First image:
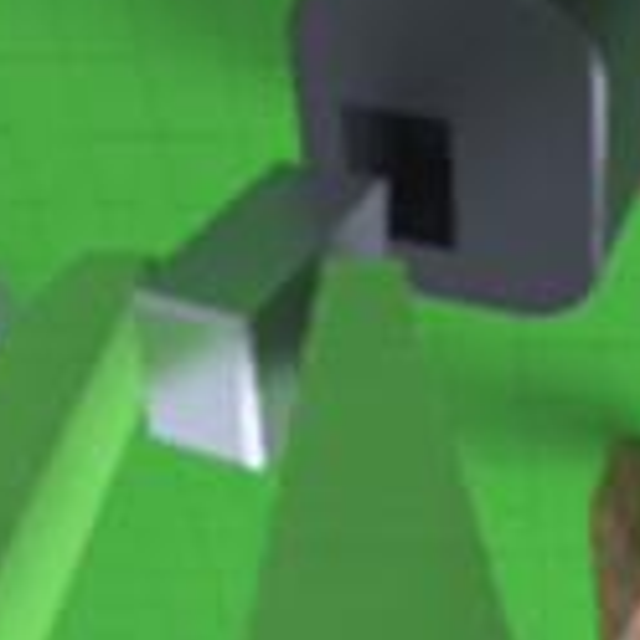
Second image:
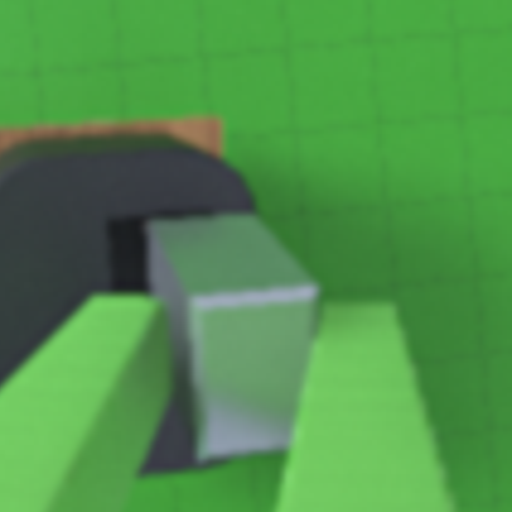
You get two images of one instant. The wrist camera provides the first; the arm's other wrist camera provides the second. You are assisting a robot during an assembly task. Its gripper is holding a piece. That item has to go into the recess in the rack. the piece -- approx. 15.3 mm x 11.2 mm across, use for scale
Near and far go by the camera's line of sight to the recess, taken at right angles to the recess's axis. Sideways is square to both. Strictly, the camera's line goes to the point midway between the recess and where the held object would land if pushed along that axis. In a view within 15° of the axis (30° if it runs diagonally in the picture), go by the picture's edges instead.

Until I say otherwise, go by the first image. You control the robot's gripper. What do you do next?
Swing the piece's rear end 4° right and 5° away from the camera, pivoting on its tip. Shift the piece 0.16 cm right and 0.28 cm toward the camera. Then slide it straight in.
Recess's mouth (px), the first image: (399, 178)
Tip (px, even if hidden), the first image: (336, 235)
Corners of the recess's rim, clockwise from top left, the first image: (338, 101), (450, 119), (458, 253), (352, 232)
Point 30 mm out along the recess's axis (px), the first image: (262, 359)
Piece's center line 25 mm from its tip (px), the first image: (206, 369)
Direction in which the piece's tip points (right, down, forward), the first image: [0.35, -0.33, 0.88]
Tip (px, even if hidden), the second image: (202, 285)
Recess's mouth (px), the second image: (164, 284)
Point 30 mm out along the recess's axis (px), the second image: (210, 345)
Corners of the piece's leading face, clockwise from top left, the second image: (154, 226), (244, 220), (248, 341), (161, 349)
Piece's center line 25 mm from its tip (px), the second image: (253, 367)
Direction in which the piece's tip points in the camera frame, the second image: [-0.37, -0.14, 0.92]
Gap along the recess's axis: 0.93 cm
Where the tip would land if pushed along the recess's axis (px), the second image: (188, 270)
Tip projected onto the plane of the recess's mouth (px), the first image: (374, 185)
